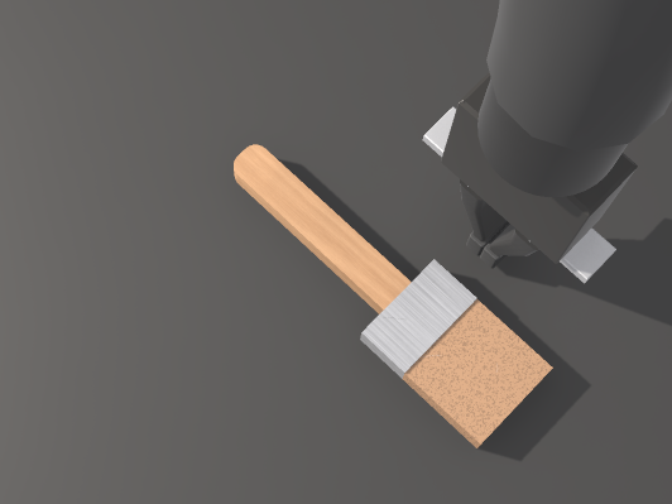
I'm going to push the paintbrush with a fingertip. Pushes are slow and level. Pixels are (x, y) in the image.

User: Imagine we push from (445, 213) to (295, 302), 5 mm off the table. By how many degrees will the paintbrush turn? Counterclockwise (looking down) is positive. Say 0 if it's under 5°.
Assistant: 35
